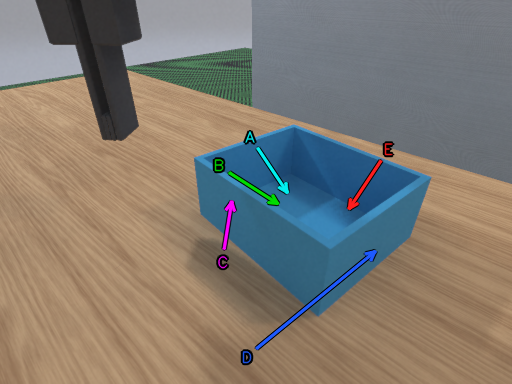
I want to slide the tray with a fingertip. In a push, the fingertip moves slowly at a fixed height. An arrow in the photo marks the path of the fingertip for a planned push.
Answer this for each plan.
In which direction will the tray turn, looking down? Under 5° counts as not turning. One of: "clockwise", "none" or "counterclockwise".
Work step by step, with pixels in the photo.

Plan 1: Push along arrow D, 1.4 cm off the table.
Center of mass: [302, 204]
Path: [257, 348] to [374, 251]
Looking along the push, its line passes 5.0 cm right of the center of mass.
Pushing on the right turns it counterclockwise.
Answer: counterclockwise
